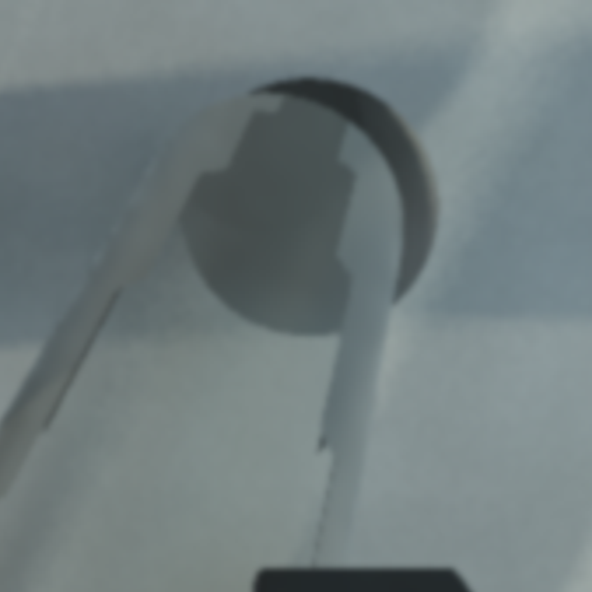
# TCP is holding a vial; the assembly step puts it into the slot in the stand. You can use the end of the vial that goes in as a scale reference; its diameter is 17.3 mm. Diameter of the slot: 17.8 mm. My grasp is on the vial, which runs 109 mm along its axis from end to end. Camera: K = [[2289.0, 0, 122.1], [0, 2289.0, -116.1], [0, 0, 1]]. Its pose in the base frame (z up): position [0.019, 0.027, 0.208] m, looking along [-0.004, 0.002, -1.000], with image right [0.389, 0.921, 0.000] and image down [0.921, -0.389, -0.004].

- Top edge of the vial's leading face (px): (269, 102)
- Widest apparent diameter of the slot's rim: 259 px
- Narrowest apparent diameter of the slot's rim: 257 px
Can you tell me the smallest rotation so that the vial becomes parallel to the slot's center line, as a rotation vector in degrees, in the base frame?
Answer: [-13, -4, 0]
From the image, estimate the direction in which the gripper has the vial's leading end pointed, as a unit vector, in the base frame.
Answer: [-0.08, 0.22, -0.97]
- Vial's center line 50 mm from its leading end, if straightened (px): (346, 380)
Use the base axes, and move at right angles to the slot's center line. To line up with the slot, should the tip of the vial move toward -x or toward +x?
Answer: +x
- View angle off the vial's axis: 18°
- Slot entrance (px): (309, 207)
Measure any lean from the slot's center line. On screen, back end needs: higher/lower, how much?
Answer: Higher, 9°
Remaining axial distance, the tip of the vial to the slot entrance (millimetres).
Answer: Unclear when looking along the axis: probably 0 to 16 mm. A side view would settle it.
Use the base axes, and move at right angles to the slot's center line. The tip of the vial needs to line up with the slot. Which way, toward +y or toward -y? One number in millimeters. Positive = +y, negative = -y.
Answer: 3
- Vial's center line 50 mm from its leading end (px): (151, 548)
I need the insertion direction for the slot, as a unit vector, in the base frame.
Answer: [0.00, 0.00, -1.00]
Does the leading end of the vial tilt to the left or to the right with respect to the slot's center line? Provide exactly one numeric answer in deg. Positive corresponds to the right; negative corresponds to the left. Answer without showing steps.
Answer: 10
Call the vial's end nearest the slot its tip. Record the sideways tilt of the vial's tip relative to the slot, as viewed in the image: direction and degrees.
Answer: Right, 10°
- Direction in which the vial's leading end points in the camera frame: [0.17, -0.15, 0.97]
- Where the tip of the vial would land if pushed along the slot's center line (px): (265, 203)
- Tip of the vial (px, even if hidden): (271, 218)
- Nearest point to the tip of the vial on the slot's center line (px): (318, 221)
